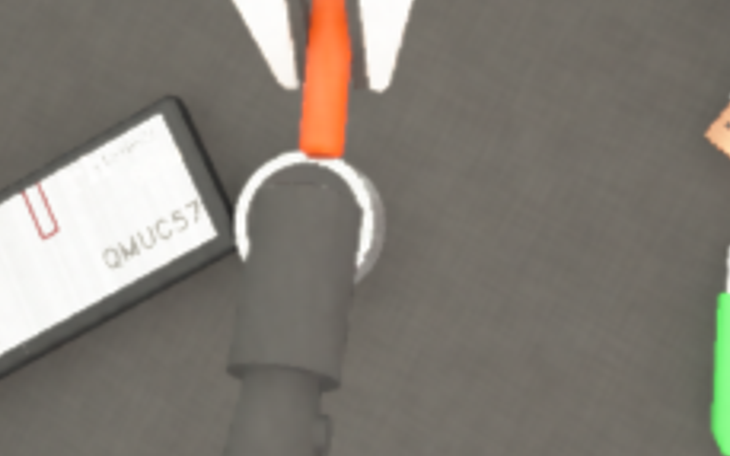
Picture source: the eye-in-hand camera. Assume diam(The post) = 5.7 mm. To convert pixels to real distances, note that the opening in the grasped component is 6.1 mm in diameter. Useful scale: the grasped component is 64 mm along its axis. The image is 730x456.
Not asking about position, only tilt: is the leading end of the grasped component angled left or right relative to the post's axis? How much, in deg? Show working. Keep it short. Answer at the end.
Leading end at [310, 203]
30 mm back along its center line: [275, 430]
If it were straight, that would be at [291, 435]
The difference has a component of 16.3 px left
At about 8.11 px/mm, that's 16.3 / 8.11 = 2.0 mm
Its back end leans asin(2.0 / 30) = 4° that way, so its leading end points right
So: right, 4 deg

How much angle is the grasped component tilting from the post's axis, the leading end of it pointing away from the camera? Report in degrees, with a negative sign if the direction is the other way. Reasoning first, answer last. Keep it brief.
If it were straight, the grasped component would be seen about 76° from end-on
It's seen about 69° from end-on
Its back end leans 76 - 69 = 7° toward the camera, so its leading end points away from the camera
So: 7

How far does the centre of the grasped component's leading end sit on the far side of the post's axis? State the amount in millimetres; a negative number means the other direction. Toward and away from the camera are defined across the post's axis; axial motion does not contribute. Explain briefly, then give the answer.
Leading end at [310, 203], post at [320, 156]
Gap along the axis ≈ 6.0 mm
Pushed straight on, it lands at [314, 159]
Its miss has a component of 3.7 px away from the camera
Scale that way ≈ 2.1 px/mm
Offset = 3.7 / 2.1 = 1.8 mm
So: 1.8

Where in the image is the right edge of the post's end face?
[336, 158]

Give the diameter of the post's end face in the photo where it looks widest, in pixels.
32 px

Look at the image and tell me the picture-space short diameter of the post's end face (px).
9 px

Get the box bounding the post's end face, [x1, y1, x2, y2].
[304, 152, 336, 161]

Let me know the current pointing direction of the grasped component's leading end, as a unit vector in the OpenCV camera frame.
[0.11, -0.92, 0.36]

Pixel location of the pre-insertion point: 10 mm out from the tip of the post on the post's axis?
[314, 230]

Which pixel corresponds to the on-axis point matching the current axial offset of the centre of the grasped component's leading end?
[317, 200]
